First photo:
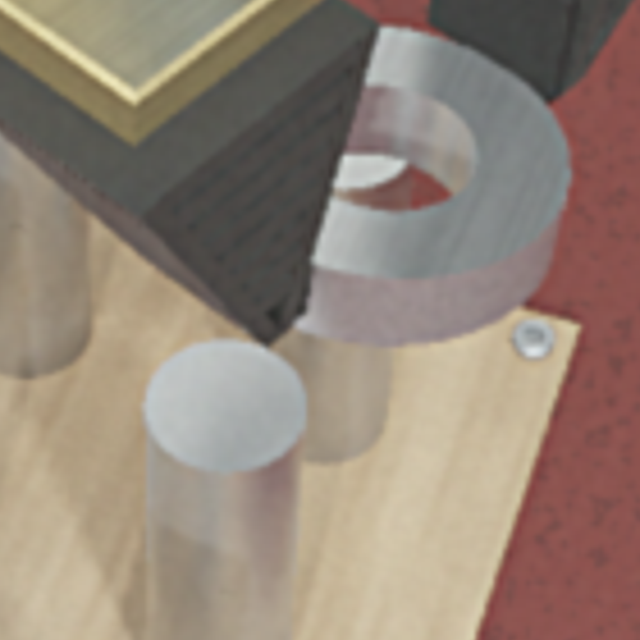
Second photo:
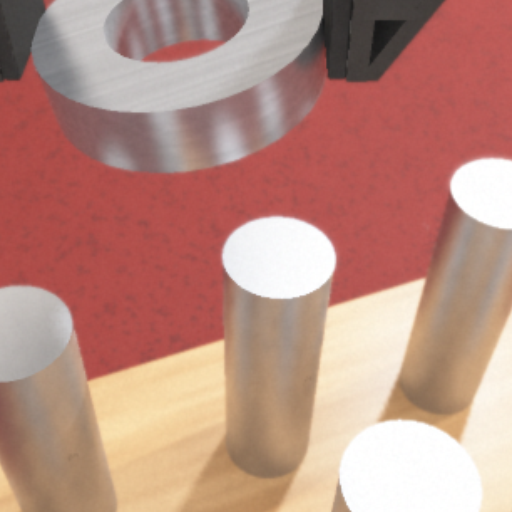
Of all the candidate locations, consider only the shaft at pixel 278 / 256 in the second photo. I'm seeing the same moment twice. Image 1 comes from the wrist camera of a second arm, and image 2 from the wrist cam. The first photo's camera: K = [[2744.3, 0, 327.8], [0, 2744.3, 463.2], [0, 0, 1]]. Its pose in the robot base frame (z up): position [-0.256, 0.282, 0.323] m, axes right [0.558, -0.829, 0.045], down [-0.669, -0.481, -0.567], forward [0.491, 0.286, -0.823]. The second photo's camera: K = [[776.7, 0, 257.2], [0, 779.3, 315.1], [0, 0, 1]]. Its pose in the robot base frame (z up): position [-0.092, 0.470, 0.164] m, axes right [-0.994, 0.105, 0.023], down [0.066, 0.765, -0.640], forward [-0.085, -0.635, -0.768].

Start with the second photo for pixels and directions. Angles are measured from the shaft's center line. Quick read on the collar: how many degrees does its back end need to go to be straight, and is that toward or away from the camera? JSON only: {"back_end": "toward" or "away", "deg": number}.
{"back_end": "away", "deg": 2}
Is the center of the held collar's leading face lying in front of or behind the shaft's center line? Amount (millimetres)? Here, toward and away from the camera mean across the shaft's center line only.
behind, 8.1 mm
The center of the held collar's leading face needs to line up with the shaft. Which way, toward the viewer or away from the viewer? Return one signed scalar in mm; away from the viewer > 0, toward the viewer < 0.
-8.1
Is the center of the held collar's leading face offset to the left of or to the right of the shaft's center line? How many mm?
left, 13.6 mm
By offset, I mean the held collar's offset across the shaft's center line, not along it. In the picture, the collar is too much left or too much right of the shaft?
Too much left
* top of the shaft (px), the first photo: (226, 405)
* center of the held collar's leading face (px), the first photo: (372, 216)
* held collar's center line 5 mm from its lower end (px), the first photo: (377, 181)
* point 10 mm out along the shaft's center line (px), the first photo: (227, 351)
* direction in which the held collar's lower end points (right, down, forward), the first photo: [-0.11, 0.67, 0.74]
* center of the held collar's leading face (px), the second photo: (189, 80)
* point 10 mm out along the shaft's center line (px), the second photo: (281, 210)
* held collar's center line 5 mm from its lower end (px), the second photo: (182, 49)
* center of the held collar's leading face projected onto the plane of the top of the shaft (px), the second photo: (196, 221)
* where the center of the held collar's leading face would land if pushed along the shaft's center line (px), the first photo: (358, 370)
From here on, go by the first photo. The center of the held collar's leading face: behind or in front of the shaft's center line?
behind
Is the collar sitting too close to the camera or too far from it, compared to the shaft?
Too far
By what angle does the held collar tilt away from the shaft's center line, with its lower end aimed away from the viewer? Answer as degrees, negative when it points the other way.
-8
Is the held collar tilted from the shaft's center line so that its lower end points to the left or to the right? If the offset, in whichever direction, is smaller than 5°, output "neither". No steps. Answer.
neither
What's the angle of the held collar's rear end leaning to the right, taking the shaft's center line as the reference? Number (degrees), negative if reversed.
+3
